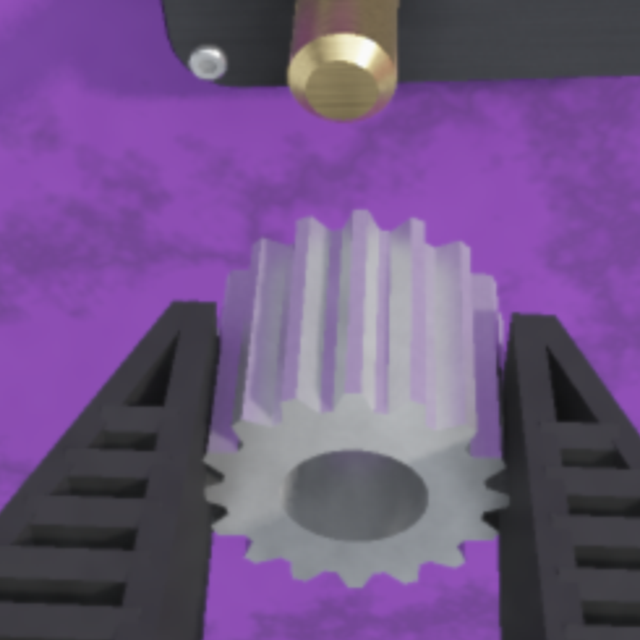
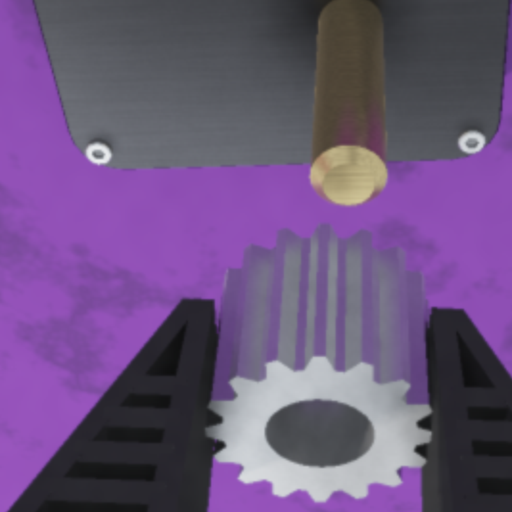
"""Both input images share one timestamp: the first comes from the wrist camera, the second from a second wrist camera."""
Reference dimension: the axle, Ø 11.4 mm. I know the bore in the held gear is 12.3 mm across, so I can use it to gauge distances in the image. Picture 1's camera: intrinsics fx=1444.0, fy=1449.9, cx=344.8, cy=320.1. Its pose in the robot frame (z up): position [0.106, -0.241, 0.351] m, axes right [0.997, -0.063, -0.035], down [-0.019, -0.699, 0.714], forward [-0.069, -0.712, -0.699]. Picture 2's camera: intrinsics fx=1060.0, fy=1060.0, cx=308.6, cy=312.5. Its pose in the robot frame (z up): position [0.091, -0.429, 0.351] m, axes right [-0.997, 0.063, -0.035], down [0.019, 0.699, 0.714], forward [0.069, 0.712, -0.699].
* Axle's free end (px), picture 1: (341, 90)
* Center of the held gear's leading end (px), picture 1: (361, 316)
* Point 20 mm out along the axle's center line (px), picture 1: (333, 218)
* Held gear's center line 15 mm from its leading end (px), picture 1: (356, 442)
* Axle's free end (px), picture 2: (348, 184)
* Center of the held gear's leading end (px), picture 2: (324, 301)
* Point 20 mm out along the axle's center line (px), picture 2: (347, 279)
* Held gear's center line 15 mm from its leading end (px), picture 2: (321, 394)
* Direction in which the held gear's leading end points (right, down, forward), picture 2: [0.03, -0.71, 0.70]
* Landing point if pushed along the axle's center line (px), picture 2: (329, 161)
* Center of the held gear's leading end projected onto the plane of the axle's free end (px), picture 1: (368, 123)
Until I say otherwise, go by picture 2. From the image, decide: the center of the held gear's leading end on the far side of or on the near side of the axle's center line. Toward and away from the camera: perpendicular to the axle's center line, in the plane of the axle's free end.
Near side
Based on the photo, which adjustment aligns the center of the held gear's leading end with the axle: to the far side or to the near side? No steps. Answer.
Far side
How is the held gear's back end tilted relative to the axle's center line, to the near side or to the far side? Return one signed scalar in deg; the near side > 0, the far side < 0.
0.0
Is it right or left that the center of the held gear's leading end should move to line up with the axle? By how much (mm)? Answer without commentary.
2.8 mm right
